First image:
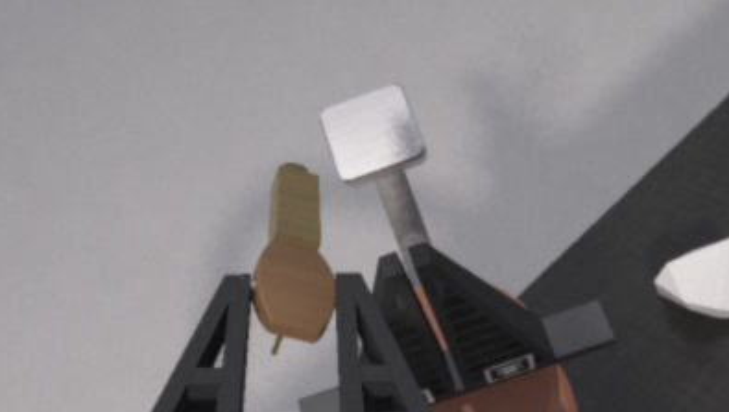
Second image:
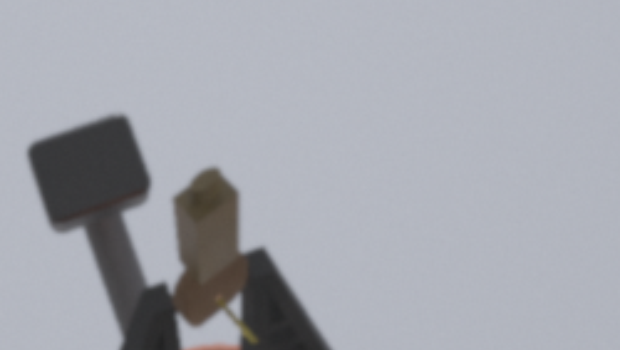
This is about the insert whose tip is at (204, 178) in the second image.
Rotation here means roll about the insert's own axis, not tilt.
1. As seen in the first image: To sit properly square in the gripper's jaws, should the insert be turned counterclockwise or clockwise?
Counterclockwise
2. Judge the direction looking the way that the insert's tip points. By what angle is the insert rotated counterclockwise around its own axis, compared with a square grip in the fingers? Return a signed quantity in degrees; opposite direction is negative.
-18
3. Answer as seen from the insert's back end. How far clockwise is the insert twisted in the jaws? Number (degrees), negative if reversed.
18
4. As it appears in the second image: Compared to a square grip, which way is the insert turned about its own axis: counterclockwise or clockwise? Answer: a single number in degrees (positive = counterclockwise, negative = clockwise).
18
